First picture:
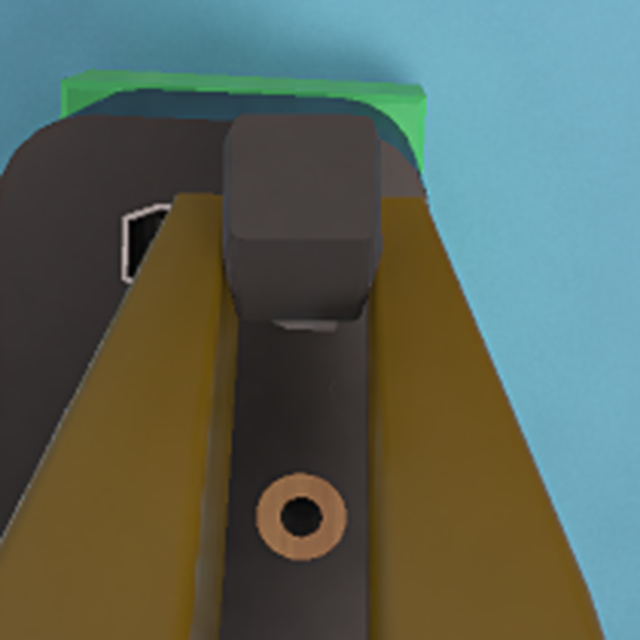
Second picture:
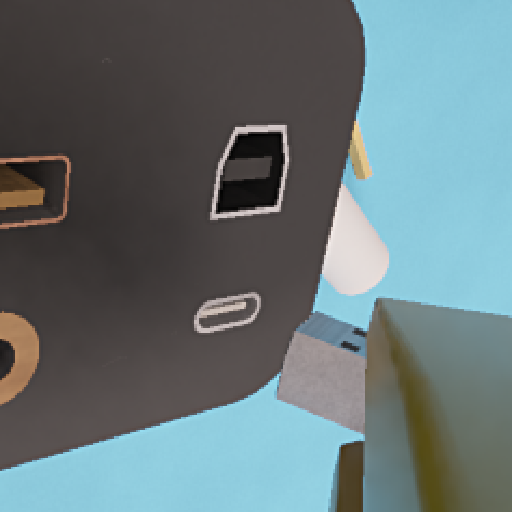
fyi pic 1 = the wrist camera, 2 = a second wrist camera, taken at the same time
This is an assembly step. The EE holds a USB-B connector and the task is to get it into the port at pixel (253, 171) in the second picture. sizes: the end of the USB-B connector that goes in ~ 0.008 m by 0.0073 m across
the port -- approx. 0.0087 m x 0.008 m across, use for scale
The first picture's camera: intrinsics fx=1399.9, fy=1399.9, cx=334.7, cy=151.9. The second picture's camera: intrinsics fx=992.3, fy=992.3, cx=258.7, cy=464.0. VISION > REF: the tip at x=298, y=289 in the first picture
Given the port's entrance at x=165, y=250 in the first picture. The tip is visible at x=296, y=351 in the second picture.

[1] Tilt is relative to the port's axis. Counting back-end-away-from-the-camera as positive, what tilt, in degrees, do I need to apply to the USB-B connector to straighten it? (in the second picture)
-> -21 degrees

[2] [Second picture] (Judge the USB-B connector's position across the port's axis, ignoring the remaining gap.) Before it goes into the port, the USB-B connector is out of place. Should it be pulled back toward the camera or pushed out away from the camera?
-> Pulled back

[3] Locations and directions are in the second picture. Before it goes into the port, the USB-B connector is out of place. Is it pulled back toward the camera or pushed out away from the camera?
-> Pushed out
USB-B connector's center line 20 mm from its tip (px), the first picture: x=300, y=248
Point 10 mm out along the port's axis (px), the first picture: x=151, y=270
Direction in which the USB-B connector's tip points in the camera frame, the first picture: [-0.03, 0.27, 0.96]
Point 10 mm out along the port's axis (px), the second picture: x=322, y=206
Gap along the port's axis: 11.4 mm
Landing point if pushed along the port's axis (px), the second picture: x=223, y=305
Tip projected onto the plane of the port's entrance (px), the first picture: x=303, y=265

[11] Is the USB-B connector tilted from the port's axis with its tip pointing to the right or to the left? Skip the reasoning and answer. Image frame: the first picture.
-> Left
